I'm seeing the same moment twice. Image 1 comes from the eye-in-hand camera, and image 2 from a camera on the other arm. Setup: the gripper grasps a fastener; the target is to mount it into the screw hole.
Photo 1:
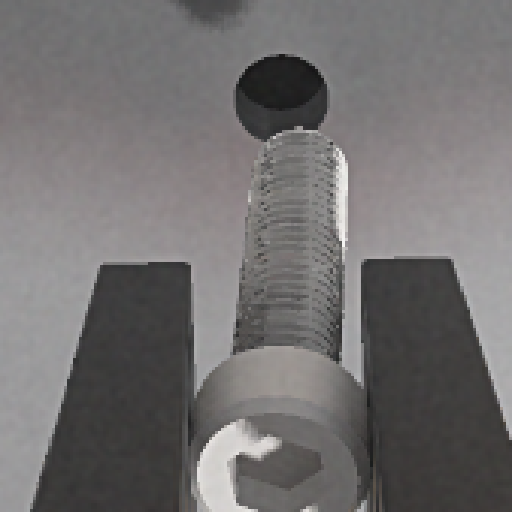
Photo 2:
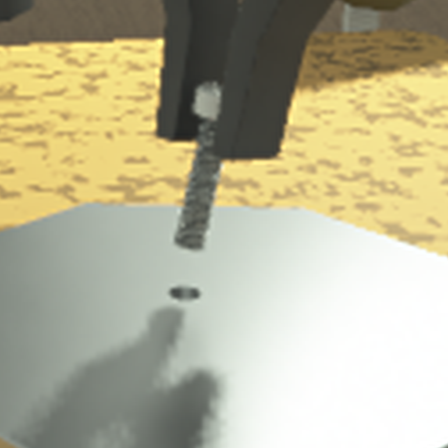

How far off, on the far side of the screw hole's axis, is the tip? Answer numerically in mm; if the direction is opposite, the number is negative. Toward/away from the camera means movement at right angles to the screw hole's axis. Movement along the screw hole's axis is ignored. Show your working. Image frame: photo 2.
Photo 2: tip at (188, 246), screw hole at (184, 293)
Photo 1: tip at (300, 167), screw hole at (281, 99)
Let g be the gap along the axis, d the offset away from photo 2's camera, and s the offset to the right in photo 2
s ≈ 0.3 mm
In photo 2 it looks 8.6 mm out along the axis: 0.91 g + 0.41 d = 8.6
In photo 1 it looks 1.1 mm across the axis (right is positive): 0.68 d - 0.74 s = 1.1
Solving: g = 8.6 mm, d = 1.9 mm
Answer: 1.9

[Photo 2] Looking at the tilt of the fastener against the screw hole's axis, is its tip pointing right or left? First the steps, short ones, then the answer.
Tip at (188, 246)
20 mm back along its center line: (212, 143)
If it were straight, that would be at (192, 144)
The difference has a component of 19.4 px right
At about 5.57 px/mm, that's 19.4 / 5.57 = 3.5 mm
Its rear end leans asin(3.5 / 20) = 10° that way, so its tip points left
Answer: left

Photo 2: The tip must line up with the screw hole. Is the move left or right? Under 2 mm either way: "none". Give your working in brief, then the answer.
Tip at (188, 246), screw hole at (184, 293)
Gap along the axis ≈ 8.6 mm
Pushed straight in, it lands at (186, 289)
Its miss has a component of 1.6 px right
Scale that way ≈ 5.4 px/mm
Offset = 1.6 / 5.4 = 0.3 mm
Answer: none

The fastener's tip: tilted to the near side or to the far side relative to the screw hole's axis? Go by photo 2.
near side

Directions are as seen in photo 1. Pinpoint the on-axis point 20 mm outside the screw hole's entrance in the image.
(285, 210)

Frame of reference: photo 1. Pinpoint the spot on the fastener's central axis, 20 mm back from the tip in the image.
(286, 358)

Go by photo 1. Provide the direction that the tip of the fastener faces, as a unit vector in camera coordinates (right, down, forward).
[0.06, -0.42, 0.90]

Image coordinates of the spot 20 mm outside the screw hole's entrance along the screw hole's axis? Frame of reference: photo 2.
(189, 192)

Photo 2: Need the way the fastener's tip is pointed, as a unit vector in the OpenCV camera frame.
[-0.18, 0.94, 0.29]

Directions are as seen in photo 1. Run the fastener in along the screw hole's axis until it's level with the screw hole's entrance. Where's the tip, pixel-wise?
(298, 122)

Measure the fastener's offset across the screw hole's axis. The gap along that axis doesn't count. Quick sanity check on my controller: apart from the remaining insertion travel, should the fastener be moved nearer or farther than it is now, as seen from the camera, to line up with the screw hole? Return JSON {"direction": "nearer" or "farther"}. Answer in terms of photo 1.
{"direction": "nearer"}

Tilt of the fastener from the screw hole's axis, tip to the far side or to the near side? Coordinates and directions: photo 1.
near side
